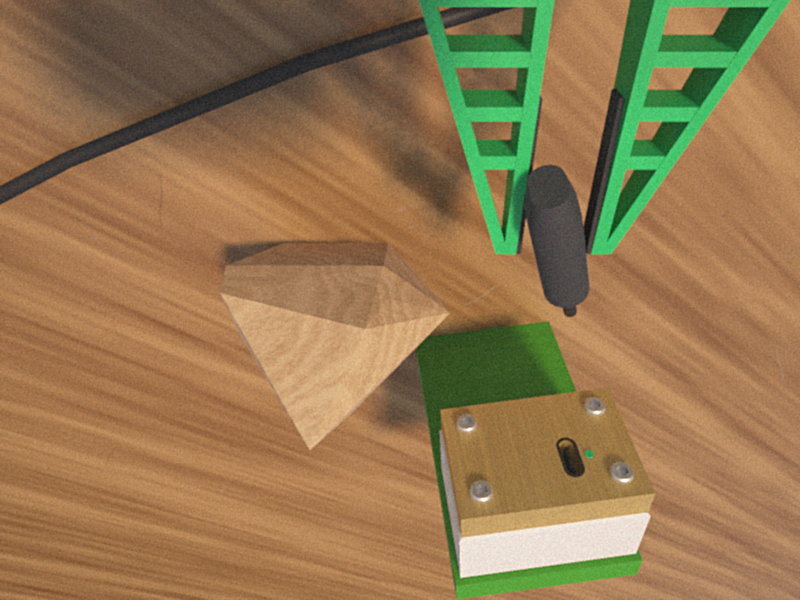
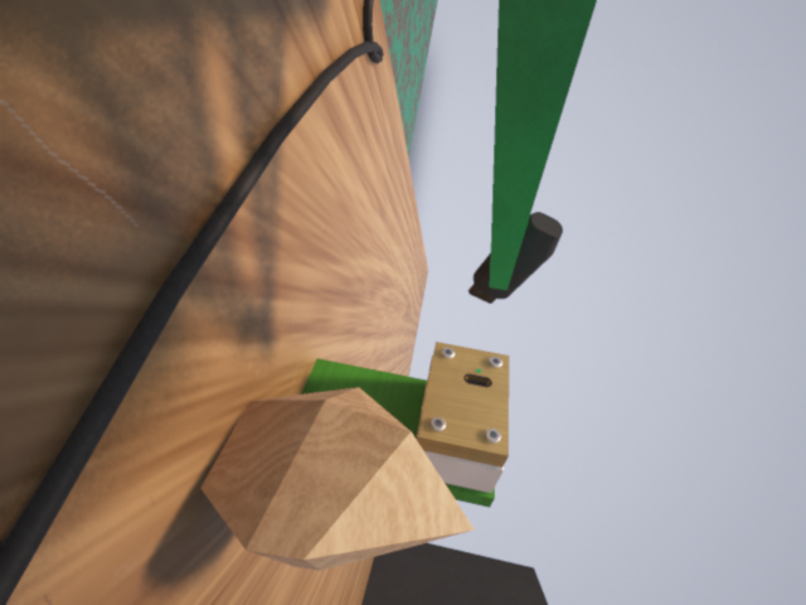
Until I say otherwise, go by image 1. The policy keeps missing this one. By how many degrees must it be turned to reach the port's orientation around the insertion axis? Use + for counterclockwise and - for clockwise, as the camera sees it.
6°
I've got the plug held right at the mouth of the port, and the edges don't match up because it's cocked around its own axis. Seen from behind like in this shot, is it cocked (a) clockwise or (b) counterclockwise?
a
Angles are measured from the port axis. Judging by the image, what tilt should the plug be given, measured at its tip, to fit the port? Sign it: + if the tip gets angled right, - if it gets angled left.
-7°
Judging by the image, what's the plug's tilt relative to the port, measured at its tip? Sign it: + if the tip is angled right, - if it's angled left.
7°
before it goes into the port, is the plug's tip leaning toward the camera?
no
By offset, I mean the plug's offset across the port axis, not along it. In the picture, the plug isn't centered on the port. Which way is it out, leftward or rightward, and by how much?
Leftward, 6 mm
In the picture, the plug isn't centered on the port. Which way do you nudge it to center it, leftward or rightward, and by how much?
Rightward, 6 mm
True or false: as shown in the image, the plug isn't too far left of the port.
False
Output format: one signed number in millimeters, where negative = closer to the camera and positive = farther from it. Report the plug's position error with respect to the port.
6
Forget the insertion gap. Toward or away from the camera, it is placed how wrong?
Too far away from the camera
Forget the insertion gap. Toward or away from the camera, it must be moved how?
Toward the camera
